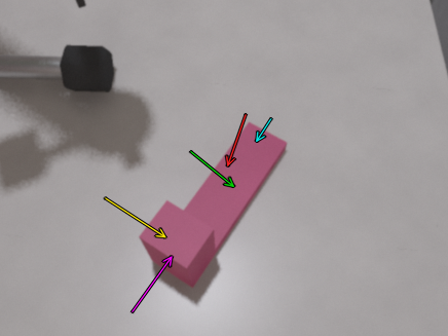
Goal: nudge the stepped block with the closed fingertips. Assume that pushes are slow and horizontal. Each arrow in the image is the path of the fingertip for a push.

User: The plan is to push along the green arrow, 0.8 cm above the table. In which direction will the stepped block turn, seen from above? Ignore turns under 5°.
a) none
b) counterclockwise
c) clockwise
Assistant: c

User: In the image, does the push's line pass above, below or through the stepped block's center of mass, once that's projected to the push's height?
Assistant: Above it

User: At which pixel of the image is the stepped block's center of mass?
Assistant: (205, 217)

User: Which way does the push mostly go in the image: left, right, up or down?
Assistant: right

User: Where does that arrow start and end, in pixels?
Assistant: From (190, 151) to (233, 186)
